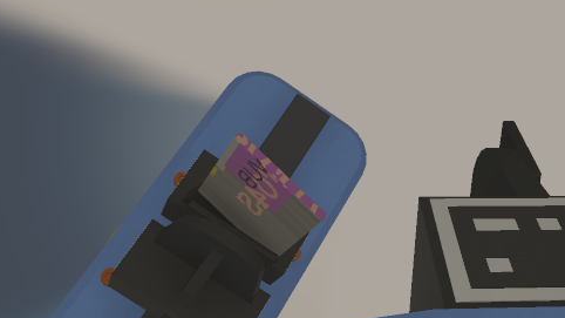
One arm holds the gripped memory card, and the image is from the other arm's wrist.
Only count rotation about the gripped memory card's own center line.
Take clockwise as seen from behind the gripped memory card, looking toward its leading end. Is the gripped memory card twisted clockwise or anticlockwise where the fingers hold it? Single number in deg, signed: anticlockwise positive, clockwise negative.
+10
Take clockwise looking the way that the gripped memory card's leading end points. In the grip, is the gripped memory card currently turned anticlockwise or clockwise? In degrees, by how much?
10° anticlockwise
